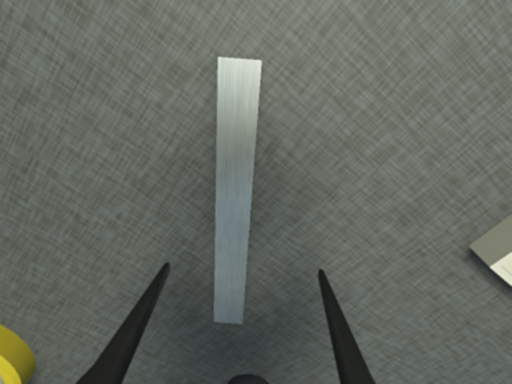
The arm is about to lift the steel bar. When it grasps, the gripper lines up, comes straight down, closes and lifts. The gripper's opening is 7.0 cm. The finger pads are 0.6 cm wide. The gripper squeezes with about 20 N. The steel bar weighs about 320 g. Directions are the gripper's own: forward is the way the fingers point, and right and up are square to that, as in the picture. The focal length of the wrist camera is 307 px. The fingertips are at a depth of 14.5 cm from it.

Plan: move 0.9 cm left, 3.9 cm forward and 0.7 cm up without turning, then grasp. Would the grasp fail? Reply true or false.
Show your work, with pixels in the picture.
Open fingertips: (173, 211) and (294, 216)
Their height above the table: 0.7 cm
Way in: clear.
The fingers overlap it by 0.6 cm from their tips.
Width at the pads: 1.9 cm
Once gripped, the pads press on it head-on.
Weight: about 320 g
Center of mass: (233, 213), 0.1 cm horizontally from the middle of where it's gripped
The pads can hold that.
Answer: false

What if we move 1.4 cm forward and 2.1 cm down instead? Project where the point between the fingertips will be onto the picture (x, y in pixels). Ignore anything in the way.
(245, 282)

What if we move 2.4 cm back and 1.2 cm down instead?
(239, 329)
